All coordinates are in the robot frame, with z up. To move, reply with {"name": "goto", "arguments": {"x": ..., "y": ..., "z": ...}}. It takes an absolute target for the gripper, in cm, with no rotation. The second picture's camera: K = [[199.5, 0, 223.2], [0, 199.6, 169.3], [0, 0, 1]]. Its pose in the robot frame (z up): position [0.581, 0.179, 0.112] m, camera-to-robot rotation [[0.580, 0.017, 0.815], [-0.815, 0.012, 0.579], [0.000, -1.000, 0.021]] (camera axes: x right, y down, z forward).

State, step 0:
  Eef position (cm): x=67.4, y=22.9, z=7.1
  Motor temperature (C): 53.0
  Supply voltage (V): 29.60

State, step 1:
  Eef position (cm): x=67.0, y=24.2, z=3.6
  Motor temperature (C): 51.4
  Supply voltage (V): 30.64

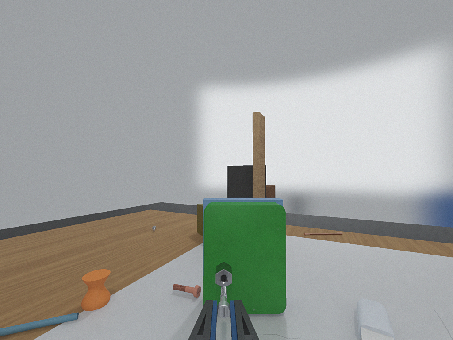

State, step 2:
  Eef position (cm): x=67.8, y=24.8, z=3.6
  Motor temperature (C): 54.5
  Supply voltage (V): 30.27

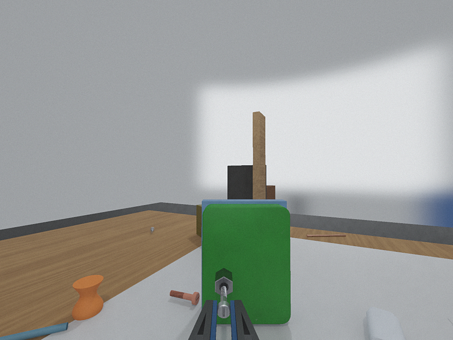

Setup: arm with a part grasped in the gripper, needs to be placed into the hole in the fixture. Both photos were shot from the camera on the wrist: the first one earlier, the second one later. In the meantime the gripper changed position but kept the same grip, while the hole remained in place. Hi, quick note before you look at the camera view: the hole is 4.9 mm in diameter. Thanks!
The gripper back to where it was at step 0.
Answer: {"name": "goto", "arguments": {"x": 67.4, "y": 22.9, "z": 7.1}}
